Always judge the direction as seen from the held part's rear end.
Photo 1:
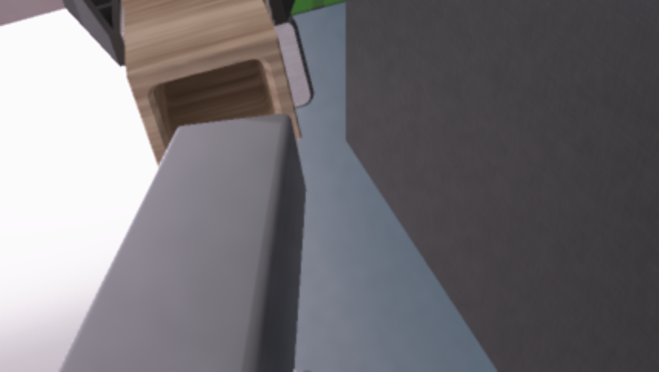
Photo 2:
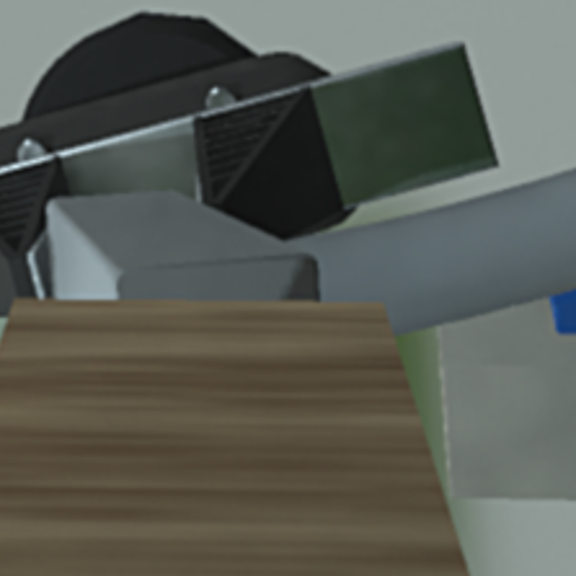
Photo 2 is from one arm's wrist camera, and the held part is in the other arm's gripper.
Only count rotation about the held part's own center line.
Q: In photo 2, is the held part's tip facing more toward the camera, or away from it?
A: Toward
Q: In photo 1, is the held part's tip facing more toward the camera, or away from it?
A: Away
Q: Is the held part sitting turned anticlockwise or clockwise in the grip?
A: Anticlockwise
